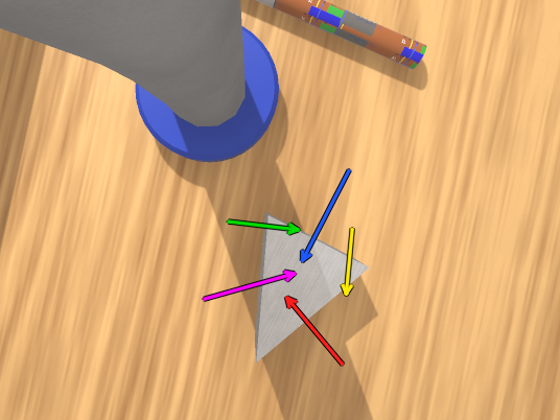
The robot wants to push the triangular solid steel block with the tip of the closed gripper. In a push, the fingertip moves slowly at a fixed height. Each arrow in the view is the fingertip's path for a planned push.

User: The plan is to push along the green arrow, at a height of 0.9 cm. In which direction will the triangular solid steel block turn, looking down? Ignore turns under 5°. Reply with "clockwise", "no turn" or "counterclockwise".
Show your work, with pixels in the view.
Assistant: The push goes from (228, 221) to (297, 229).
In the view, it goes mostly right.
The center of mass is at (294, 275).
The push's line passes above the center of mass.
Pushing right, above the center of mass, turns it clockwise.
Answer: clockwise
